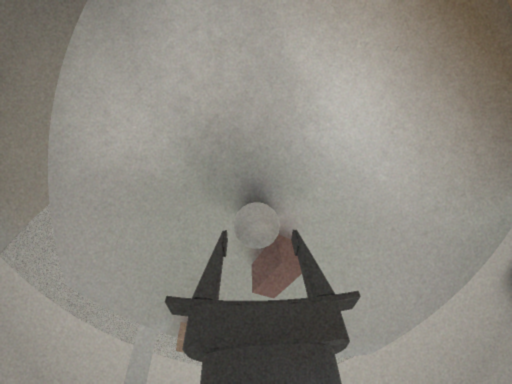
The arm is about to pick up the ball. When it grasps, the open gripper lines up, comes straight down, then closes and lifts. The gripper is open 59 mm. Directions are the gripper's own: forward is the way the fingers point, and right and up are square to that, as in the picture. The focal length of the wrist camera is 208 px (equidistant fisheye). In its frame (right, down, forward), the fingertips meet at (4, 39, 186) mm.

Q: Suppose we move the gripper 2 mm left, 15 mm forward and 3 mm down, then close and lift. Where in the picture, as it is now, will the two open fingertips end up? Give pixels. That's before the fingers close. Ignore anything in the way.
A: (226, 227) and (286, 227)

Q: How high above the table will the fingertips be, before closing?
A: 24 mm

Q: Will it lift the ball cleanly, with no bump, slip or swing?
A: Yes.
